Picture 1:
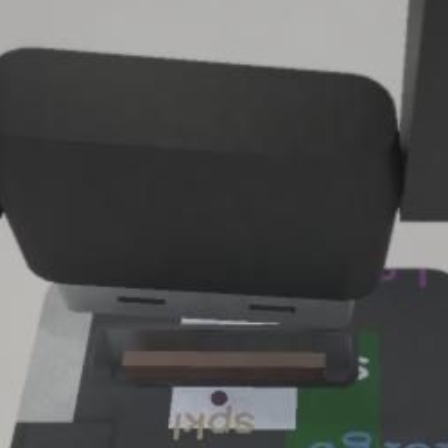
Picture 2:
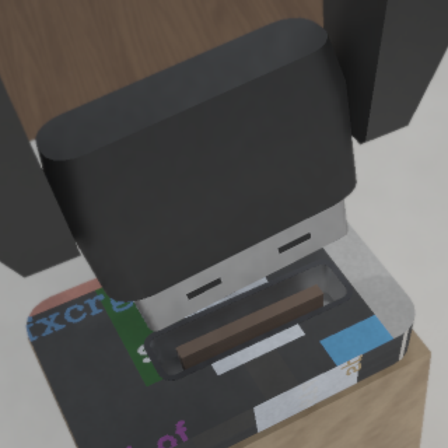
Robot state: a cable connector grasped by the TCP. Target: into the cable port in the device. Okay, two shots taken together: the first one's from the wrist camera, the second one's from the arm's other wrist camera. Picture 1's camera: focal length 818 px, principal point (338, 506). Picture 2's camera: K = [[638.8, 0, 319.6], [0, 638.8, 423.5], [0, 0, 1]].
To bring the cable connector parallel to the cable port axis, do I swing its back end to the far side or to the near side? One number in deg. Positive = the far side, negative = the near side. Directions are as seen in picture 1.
9

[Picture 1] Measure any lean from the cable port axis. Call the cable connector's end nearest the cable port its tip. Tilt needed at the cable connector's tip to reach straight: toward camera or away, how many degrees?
Toward, 9°

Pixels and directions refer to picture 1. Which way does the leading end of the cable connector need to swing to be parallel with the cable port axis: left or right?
right

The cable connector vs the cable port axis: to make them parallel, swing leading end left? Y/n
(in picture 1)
no
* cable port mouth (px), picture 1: (223, 355)
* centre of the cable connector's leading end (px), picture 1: (211, 292)
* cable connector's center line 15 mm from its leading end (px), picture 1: (202, 201)
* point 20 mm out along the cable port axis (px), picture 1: (200, 232)
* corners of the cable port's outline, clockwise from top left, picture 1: (99, 329), (351, 331), (351, 381), (90, 379)
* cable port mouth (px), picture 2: (251, 316)
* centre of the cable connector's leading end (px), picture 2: (243, 268)
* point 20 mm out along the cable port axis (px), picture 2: (237, 222)
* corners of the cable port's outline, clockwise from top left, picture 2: (147, 340), (325, 261), (350, 293), (168, 378)
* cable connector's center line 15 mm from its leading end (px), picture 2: (214, 177)
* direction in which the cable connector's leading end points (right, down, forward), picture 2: [0.14, 0.54, 0.83]
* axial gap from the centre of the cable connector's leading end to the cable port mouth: 11 mm
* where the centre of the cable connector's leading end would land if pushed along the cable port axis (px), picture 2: (251, 316)
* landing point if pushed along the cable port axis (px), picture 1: (223, 355)
